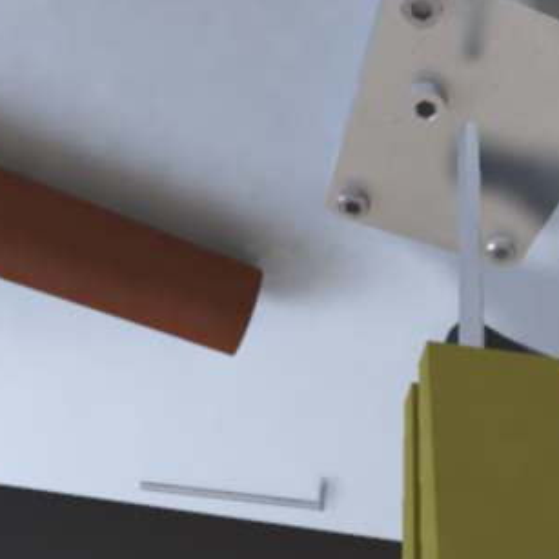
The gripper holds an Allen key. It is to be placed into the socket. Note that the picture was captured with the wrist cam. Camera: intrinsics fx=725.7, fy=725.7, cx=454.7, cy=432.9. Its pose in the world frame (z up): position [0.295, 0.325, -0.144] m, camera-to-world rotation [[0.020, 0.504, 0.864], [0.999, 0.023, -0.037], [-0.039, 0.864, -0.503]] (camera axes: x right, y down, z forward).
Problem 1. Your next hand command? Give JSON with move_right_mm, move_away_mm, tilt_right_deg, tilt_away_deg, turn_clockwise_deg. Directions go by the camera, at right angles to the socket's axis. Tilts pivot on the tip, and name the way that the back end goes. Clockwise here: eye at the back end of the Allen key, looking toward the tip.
{"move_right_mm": -7.3, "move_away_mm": 2.8, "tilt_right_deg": -2, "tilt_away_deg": 5, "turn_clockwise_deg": 6}
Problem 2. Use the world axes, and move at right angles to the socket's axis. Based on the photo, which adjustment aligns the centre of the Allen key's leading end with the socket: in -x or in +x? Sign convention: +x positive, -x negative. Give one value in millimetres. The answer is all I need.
2.1
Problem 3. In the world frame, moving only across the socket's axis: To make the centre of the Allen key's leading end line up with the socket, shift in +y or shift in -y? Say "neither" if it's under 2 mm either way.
-y
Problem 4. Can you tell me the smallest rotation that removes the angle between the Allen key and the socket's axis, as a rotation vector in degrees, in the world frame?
[2, 5, 0]
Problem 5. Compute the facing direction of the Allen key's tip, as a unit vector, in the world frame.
[0.08, -0.04, -1.00]
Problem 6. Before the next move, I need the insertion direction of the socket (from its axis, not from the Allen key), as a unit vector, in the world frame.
[0.00, 0.00, -1.00]
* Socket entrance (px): (425, 110)
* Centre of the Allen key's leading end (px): (468, 129)
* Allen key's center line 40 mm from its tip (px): (471, 306)
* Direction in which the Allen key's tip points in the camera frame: [0.00, -0.82, 0.57]
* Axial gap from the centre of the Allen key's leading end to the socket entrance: 7.7 mm
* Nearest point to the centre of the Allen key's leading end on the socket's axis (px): (423, 140)
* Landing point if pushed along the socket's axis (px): (469, 99)
